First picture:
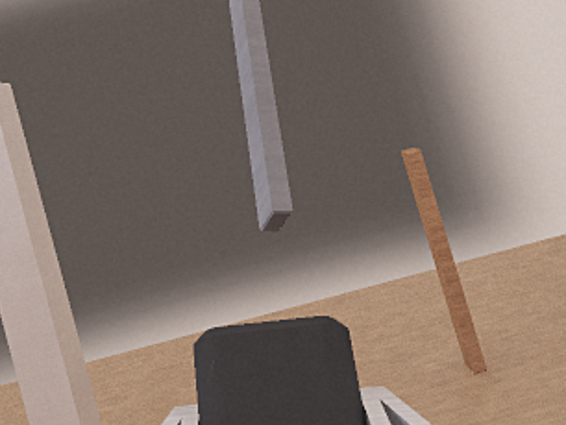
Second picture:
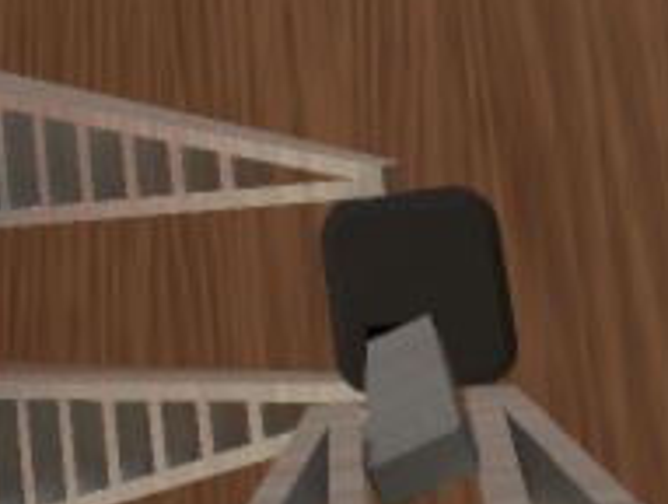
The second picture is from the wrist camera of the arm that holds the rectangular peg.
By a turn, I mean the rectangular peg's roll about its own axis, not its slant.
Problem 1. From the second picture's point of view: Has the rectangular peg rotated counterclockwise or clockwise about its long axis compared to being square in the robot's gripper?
Counterclockwise
